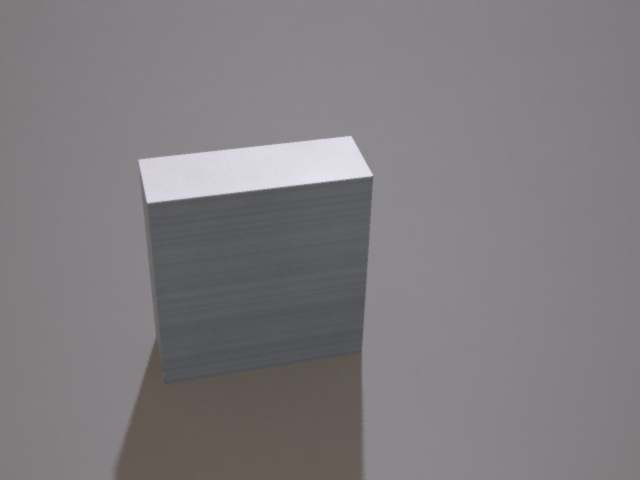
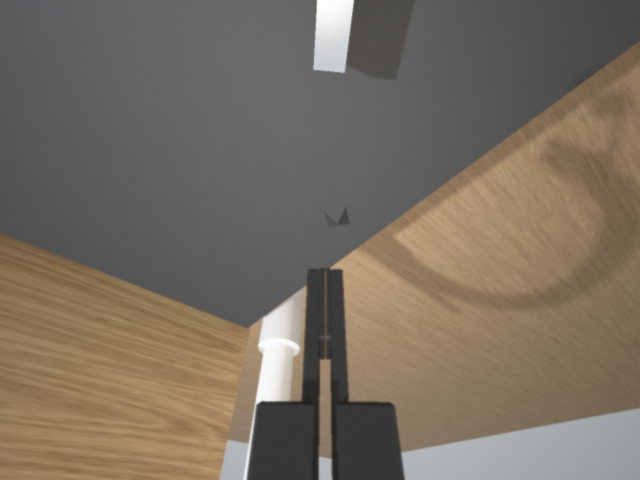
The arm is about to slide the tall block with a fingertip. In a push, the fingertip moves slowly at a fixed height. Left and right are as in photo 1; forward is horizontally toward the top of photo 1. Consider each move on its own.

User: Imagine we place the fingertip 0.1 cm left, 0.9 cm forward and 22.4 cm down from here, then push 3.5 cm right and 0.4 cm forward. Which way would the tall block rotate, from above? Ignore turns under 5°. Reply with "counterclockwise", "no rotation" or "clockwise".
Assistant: no rotation

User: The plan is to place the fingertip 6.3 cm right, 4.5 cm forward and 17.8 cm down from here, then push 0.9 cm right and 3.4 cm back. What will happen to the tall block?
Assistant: It starts to tip over.

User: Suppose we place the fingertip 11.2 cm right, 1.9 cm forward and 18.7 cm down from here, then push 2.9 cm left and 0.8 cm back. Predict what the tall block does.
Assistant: It slides, and turns clockwise by about 5° (seen from above).
